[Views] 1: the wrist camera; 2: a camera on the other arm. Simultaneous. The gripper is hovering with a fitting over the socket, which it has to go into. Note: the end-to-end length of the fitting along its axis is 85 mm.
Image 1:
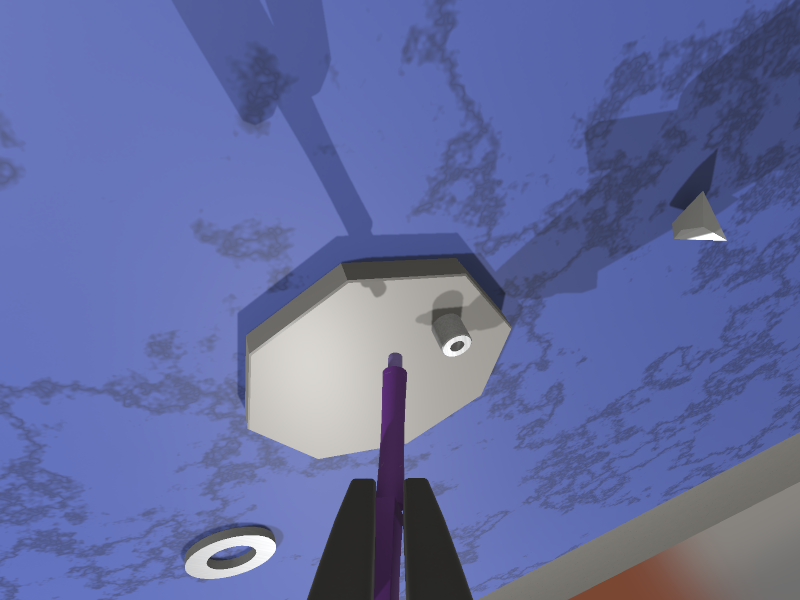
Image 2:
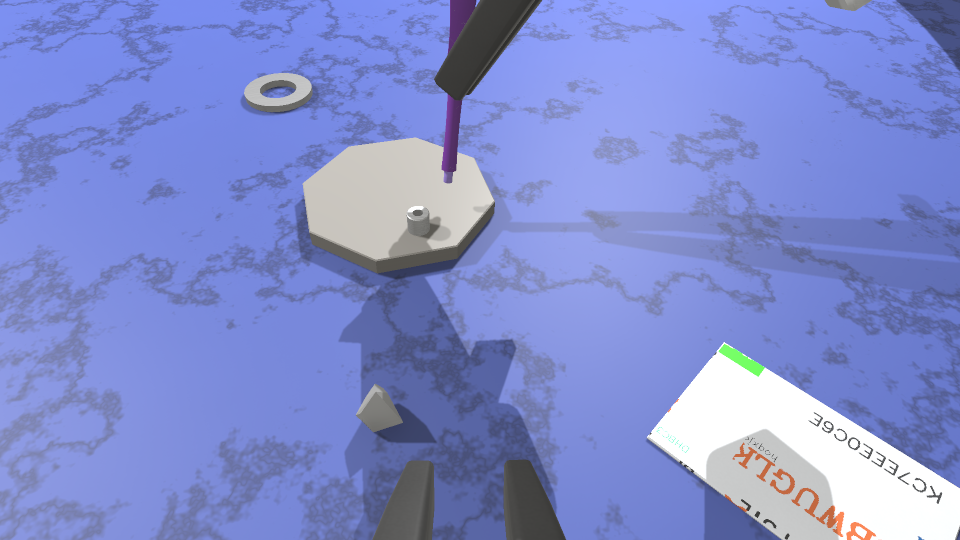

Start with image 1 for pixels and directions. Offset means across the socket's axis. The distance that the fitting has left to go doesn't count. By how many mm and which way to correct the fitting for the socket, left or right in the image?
19 mm right
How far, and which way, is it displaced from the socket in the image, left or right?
19 mm left
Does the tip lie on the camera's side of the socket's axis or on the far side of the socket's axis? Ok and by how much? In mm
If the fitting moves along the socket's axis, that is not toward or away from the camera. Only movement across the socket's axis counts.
Camera's side, 14 mm
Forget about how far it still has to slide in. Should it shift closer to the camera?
No
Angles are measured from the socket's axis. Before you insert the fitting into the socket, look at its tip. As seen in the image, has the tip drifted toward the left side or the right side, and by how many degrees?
The right side, 19 degrees
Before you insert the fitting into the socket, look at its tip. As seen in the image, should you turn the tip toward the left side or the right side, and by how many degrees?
The left side, 19 degrees
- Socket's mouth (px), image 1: (457,346)
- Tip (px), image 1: (395,356)
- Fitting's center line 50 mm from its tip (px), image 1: (389,516)
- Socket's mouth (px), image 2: (417,212)
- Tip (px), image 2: (447,181)
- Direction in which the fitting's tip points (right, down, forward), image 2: [-0.11, 0.88, 0.46]
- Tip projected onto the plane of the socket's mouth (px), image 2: (447,187)
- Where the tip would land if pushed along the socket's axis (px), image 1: (391,348)
